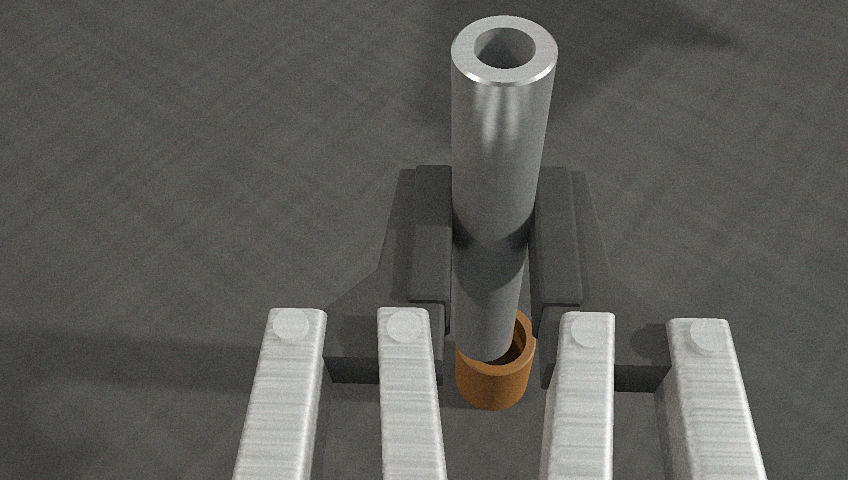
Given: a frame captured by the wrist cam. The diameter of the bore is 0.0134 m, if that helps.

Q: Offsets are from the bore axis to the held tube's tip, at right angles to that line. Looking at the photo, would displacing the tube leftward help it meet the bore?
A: No
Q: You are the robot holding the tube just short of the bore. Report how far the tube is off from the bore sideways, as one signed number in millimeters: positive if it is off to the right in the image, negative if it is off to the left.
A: -2.8 mm
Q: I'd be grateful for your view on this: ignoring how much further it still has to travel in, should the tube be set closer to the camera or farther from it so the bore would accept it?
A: farther
